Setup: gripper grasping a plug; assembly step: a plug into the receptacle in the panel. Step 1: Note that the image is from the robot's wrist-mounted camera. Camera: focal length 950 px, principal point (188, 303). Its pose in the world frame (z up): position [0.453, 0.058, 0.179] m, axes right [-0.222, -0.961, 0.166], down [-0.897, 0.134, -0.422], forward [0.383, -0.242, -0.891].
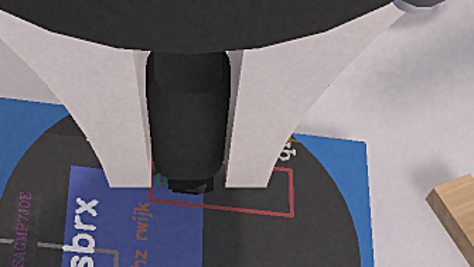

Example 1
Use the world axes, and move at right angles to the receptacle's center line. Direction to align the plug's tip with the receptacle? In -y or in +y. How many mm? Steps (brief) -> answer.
Move right ≈ 1.2 mm, along [-0.46, -0.89, 0.00]
Move away from the camera ≈ 0.2 mm, along [0.89, -0.46, 0.00]
y: 1.2 × -0.89 + 0.2 × -0.46 = -1.2 mm
Answer: -y, 1.2 mm

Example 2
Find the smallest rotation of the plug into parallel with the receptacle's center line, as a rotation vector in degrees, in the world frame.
[12, 12, 0]

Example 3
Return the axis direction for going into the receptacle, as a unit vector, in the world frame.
[0.00, 0.00, -1.00]

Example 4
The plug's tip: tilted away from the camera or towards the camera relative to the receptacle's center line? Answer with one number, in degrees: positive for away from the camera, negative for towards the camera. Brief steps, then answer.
If it were straight, the plug would be seen about 35° from end-on
It's seen about 19° from end-on
Its tail end leans 35 - 19 = 16° towards the camera, so its tip points away from the camera
Answer: +16

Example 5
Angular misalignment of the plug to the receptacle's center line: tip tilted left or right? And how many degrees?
Right, 5°

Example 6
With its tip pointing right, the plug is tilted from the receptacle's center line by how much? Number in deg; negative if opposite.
+5

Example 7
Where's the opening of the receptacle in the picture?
(193, 175)

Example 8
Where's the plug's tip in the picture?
(188, 169)

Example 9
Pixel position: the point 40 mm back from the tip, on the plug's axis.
(188, 77)

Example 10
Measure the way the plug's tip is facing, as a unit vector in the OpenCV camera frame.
[0.00, 0.19, 0.98]

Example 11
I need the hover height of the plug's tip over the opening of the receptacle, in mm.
1.6 mm

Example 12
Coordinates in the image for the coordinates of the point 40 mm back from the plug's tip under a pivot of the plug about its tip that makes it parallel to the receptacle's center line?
(233, 21)

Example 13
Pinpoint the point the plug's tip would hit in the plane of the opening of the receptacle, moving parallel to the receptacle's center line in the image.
(186, 174)
